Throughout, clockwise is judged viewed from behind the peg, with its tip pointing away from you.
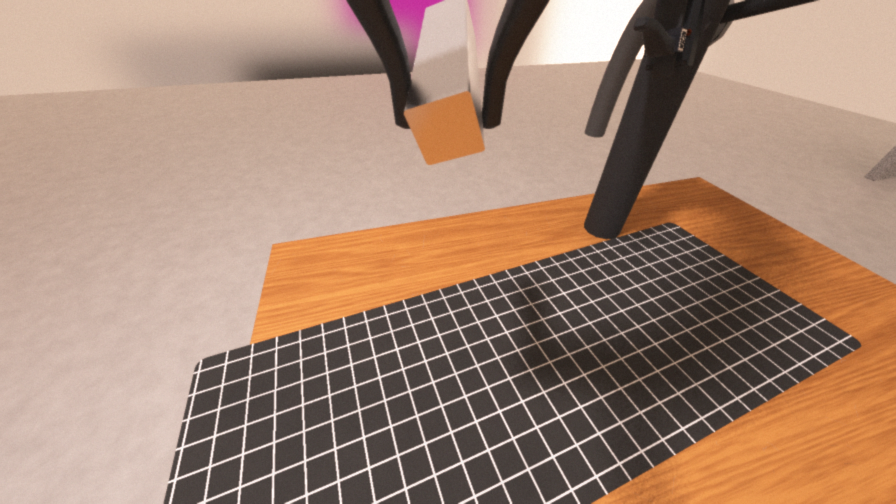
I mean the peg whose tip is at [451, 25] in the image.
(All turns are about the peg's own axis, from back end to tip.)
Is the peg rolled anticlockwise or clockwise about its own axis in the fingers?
Anticlockwise

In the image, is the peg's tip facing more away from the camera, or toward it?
Away
